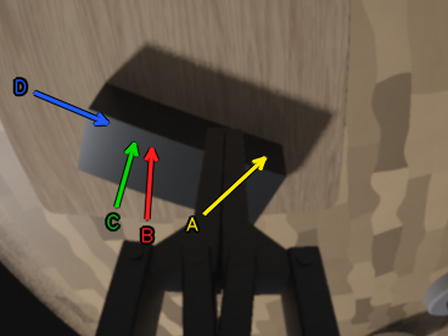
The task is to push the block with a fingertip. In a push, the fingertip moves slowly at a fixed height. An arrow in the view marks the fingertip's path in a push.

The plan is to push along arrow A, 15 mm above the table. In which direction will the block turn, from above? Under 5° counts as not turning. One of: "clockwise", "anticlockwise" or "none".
anticlockwise
